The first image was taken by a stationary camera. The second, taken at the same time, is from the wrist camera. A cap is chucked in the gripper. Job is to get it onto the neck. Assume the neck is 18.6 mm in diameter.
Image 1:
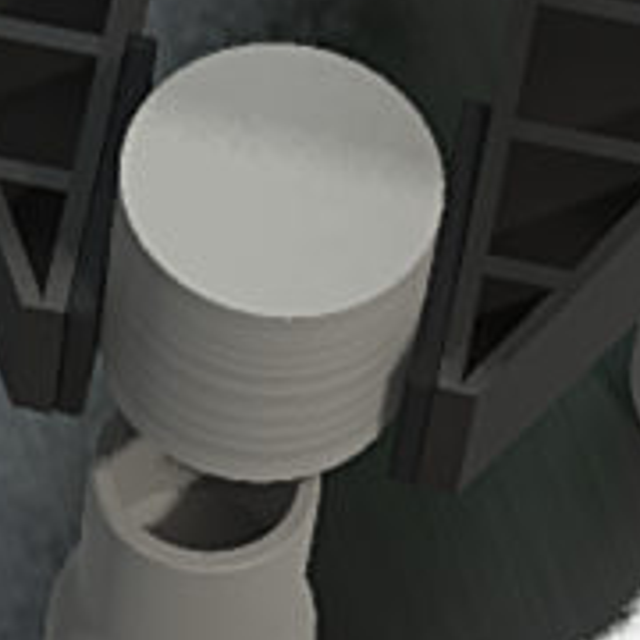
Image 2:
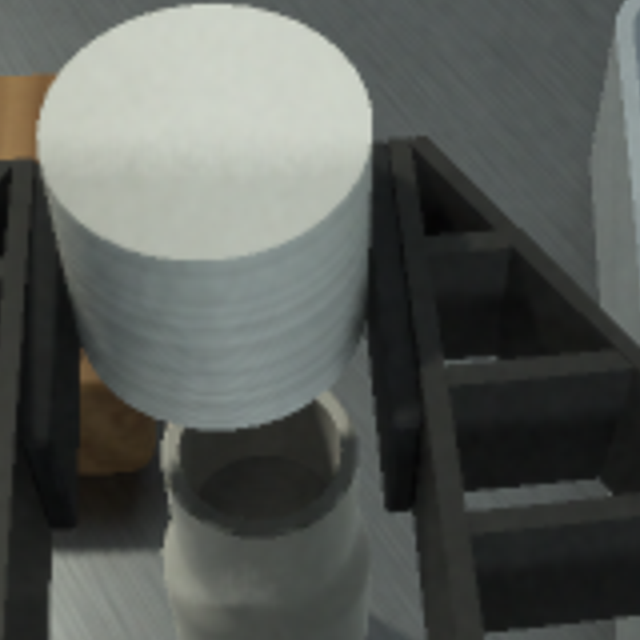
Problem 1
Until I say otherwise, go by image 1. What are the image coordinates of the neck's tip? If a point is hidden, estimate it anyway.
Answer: [206, 470]

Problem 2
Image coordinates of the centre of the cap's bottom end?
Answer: [254, 349]

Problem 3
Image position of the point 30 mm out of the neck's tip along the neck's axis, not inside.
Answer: [237, 267]

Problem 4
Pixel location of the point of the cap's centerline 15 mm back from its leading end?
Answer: [271, 243]

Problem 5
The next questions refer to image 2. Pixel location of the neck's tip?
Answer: [259, 448]

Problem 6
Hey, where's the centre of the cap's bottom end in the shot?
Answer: [221, 306]

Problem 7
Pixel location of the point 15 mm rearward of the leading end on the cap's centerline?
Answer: [210, 197]

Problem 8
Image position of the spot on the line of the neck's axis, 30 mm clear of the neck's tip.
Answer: [247, 268]

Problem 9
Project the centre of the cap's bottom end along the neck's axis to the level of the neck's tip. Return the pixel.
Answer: [233, 432]

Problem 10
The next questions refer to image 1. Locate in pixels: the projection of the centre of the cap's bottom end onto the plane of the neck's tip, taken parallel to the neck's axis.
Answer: [231, 496]

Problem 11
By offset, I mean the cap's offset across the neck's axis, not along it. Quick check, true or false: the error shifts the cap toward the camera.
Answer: True

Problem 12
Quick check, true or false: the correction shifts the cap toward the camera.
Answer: False

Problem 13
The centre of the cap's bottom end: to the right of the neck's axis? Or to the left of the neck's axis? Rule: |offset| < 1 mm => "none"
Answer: Right

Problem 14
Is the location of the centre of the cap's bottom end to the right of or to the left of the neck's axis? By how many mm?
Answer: 2.3 mm right
